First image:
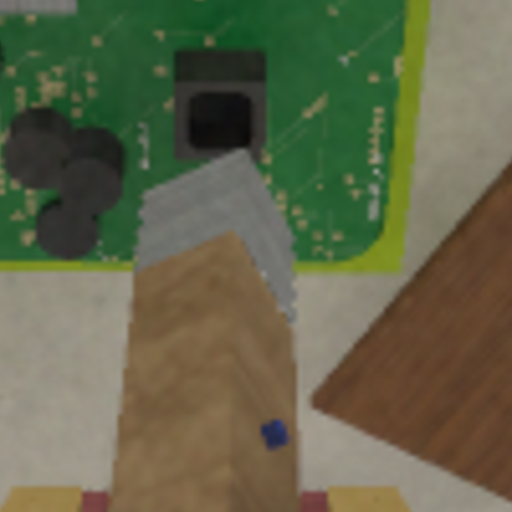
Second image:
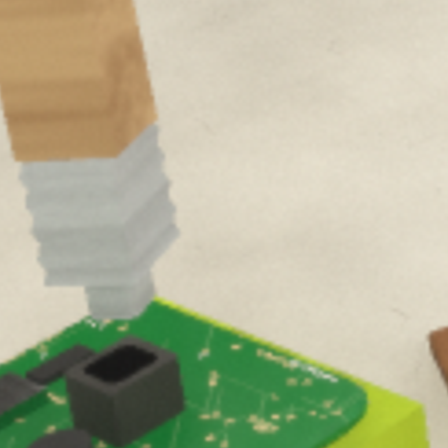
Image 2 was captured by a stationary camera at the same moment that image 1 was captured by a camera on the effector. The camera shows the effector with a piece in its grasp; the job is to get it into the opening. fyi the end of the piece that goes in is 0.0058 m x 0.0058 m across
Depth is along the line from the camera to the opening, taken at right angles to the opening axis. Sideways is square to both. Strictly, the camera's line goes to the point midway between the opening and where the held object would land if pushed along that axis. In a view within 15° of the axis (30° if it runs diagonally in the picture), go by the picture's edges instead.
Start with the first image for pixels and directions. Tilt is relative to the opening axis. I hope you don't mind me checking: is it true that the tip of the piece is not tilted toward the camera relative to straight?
Yes
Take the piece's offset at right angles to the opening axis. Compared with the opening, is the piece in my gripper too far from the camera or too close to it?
It's too far from the camera.
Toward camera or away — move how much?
2.5 mm toward the camera.
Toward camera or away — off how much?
2.5 mm away from the camera.
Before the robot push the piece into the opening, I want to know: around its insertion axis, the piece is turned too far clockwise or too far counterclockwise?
Too far counterclockwise
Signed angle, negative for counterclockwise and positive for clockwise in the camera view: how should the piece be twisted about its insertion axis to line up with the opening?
27.6°
